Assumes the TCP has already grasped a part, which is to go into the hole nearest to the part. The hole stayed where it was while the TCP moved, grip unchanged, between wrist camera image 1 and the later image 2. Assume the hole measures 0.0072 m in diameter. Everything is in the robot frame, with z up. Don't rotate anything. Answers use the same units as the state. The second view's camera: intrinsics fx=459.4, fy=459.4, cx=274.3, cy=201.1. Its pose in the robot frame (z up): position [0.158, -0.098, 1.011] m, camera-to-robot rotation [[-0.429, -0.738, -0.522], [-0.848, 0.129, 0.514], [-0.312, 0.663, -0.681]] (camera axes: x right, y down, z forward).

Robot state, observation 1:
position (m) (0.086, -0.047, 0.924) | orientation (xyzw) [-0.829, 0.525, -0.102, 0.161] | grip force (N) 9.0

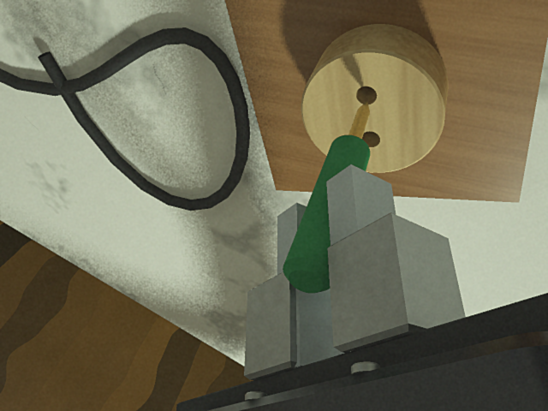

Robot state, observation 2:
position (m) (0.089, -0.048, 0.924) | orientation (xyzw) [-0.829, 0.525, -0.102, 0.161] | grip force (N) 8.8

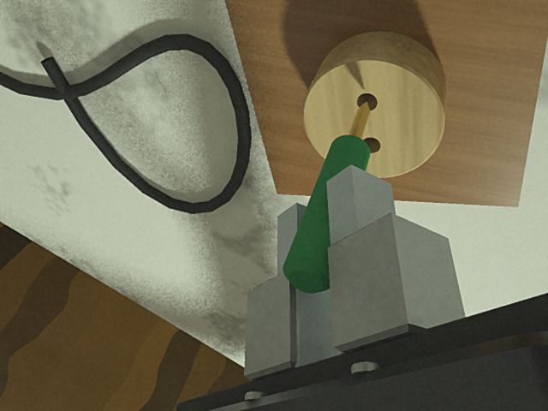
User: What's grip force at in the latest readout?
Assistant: 8.8 N
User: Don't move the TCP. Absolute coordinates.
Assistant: (0.089, -0.048, 0.924)
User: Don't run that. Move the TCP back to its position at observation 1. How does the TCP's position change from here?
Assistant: (-0.003, 0.001, 0.000)
